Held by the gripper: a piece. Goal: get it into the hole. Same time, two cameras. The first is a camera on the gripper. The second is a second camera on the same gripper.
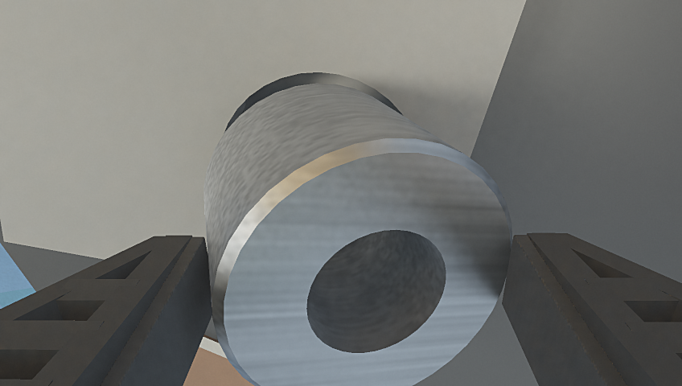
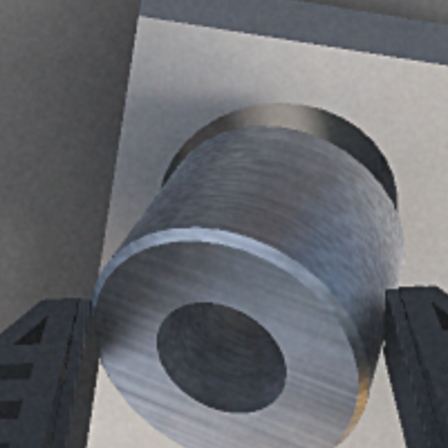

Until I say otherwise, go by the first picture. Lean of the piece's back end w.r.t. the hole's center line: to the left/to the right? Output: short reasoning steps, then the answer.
Leading end at (316, 192)
20 mm back along its center line: (353, 252)
If it were straight, that would be at (305, 257)
The difference has a component of 46.4 px to the right
At about 7.27 px/mm, that's 46.4 / 7.27 = 6.4 mm
Its back end leans asin(6.4 / 20) = 19° that way, so its leading end points to the left
Final answer: Right
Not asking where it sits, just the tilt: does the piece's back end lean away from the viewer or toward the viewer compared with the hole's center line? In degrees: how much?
Toward, 4 degrees
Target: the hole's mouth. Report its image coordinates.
(319, 174)
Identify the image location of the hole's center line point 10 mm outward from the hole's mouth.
(315, 198)
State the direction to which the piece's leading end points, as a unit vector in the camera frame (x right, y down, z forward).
[-0.29, -0.41, 0.86]
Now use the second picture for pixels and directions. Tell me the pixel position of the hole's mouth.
(277, 210)
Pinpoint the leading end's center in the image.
(279, 236)
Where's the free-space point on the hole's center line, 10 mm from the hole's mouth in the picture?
(281, 245)
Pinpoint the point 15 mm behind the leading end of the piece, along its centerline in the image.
(252, 293)
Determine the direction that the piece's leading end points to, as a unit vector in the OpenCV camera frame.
[0.35, -0.41, 0.84]
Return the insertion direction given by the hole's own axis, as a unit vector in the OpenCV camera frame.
[0.03, -0.42, 0.91]
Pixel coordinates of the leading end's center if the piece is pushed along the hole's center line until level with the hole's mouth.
(276, 210)
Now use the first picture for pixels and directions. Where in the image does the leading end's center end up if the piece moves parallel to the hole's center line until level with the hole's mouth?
(319, 175)
